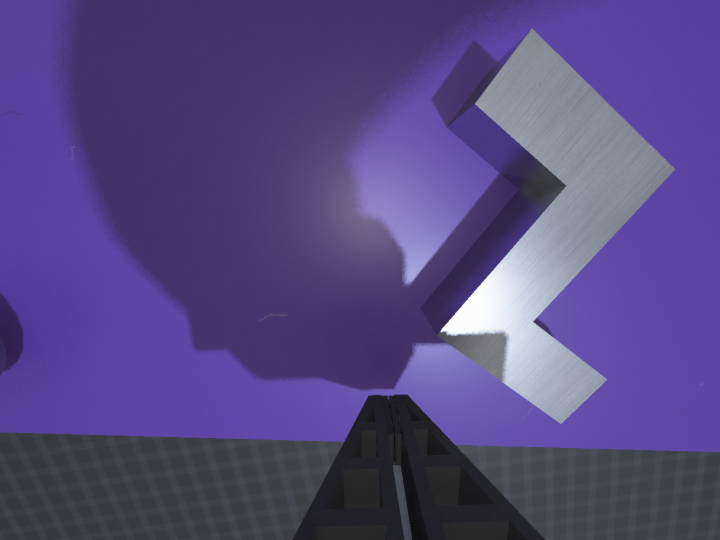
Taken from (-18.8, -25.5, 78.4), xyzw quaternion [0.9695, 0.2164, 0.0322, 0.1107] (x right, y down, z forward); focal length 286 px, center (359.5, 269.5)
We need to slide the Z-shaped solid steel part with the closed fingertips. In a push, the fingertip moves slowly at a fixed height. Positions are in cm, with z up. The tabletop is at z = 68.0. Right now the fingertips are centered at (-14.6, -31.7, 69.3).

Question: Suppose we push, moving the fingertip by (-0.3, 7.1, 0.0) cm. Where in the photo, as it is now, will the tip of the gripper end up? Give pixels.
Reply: (478, 229)

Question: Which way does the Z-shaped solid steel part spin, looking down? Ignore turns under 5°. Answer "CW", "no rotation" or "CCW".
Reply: CW

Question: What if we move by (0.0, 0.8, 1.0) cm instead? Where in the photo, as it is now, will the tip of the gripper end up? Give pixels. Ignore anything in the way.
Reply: (402, 408)

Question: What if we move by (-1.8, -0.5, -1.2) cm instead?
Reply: (339, 382)
